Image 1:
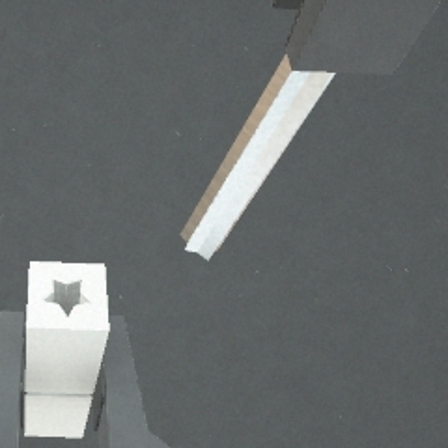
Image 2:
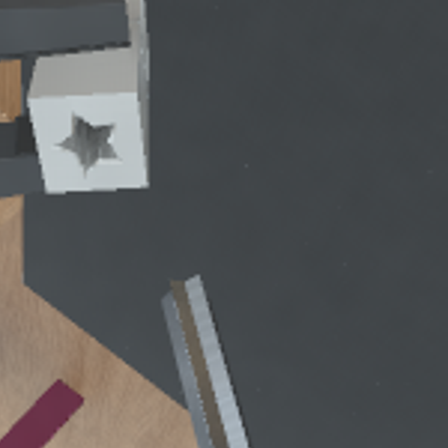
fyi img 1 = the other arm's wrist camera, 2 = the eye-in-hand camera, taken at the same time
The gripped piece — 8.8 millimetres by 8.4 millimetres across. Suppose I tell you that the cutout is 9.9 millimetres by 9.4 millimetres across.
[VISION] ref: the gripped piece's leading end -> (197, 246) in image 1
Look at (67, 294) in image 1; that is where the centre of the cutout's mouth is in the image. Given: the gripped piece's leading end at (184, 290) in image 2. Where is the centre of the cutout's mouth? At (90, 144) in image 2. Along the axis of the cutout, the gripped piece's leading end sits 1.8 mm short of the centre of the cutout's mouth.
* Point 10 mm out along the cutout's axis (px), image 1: (71, 262)
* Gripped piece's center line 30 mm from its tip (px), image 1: (276, 120)
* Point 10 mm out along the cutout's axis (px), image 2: (86, 177)
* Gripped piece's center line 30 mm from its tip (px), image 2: (222, 430)
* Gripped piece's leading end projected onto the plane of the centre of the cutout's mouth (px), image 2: (184, 284)
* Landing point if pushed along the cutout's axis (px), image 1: (195, 251)

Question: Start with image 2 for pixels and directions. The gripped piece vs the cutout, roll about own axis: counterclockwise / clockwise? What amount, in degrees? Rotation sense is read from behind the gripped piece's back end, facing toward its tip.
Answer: Counterclockwise, 16.5°

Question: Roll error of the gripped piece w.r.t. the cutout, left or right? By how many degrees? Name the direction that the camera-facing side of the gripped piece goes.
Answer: Left, 16.5°

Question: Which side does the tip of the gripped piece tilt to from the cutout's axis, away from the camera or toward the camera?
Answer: Toward

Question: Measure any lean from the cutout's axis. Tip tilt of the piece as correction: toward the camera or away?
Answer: As correction, the tip should be tilted 13.0° away from the camera.

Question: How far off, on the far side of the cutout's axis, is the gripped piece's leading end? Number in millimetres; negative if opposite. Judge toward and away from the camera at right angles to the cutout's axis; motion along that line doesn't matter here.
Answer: +27

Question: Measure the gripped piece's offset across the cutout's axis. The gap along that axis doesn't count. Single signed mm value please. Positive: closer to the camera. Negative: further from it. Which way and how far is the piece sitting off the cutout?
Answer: -27

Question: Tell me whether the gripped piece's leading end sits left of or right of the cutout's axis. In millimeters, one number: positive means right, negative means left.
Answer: +16

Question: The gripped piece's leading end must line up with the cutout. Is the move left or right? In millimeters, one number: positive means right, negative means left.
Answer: -16

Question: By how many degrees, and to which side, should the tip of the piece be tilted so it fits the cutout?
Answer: 11.3° to the right
